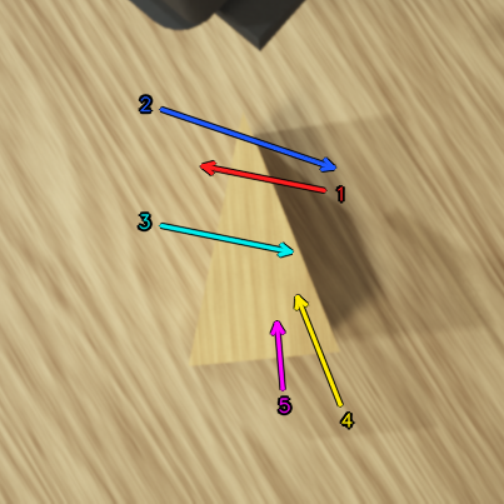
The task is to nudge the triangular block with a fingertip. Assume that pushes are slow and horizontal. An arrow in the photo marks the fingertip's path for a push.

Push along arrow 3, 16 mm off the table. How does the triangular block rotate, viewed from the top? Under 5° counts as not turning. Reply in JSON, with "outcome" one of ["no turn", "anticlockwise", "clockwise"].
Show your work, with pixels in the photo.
The push goes from (161, 225) to (290, 251).
In the photo, it goes mostly right.
The center of mass is at (260, 271).
The push's line passes above the center of mass.
Pushing right, above the center of mass, turns it clockwise.
Answer: {"outcome": "clockwise"}
